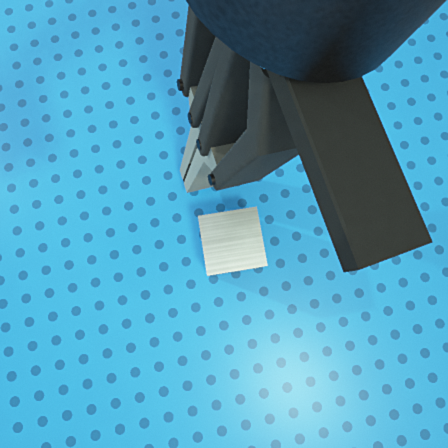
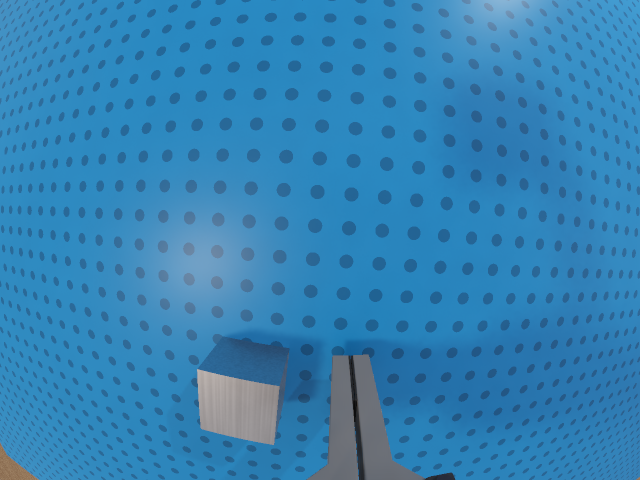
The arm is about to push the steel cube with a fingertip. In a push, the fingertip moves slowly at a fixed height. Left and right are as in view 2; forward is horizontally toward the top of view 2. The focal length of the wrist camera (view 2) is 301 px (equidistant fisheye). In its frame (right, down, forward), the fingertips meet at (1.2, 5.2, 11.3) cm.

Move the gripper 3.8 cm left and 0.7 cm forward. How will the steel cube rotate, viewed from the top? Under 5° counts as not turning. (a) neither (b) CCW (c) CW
b
